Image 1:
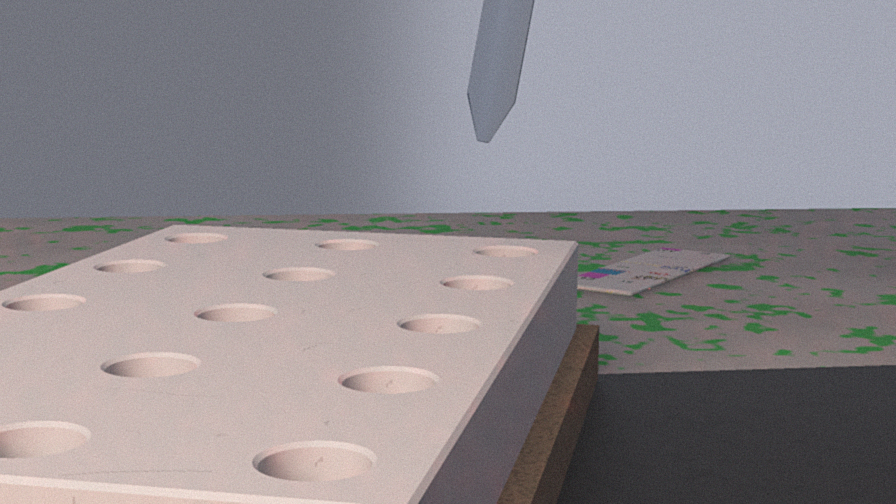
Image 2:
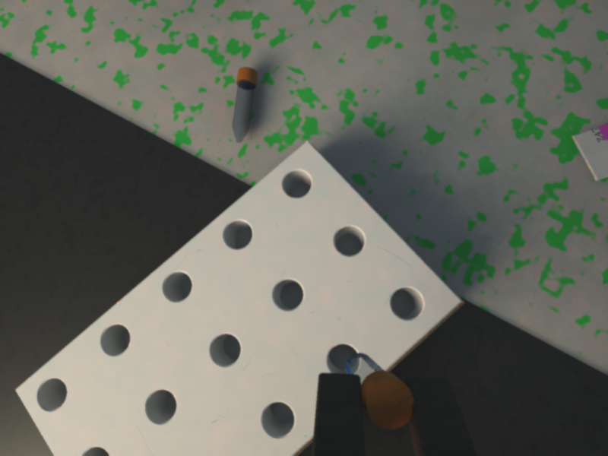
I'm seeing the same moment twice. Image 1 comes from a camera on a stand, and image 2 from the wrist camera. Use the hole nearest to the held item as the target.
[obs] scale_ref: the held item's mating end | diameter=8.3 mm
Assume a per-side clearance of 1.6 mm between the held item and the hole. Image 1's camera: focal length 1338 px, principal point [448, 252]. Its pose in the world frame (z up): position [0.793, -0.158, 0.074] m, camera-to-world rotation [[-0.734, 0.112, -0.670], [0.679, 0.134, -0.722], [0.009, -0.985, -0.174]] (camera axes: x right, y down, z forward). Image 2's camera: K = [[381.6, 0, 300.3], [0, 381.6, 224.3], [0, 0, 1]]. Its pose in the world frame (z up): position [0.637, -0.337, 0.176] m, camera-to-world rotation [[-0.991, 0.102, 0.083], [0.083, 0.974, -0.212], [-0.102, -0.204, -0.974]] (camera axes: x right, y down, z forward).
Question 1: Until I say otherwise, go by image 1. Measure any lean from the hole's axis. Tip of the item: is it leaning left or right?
Left.

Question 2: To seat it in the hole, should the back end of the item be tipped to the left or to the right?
left

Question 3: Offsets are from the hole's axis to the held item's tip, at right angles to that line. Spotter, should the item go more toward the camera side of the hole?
Yes

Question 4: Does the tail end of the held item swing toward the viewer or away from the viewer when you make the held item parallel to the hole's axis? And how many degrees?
toward, 2°

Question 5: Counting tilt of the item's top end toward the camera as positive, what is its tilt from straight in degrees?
-2°
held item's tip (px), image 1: [483, 141]
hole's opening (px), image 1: [476, 282]
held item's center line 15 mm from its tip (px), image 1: [499, 53]
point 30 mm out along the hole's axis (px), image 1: [479, 103]
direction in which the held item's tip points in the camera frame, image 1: [-0.18, 0.97, 0.14]
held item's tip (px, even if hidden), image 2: [354, 361]
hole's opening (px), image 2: [343, 360]
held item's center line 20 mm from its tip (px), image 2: [370, 379]
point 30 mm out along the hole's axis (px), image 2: [344, 375]
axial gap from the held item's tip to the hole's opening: 23.3 mm
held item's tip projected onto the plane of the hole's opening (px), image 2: [352, 352]
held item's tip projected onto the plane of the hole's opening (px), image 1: [481, 277]

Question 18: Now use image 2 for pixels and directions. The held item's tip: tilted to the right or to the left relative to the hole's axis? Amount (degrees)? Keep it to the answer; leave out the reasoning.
left, 9°

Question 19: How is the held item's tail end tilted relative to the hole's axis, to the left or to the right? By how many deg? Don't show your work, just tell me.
right, 9°
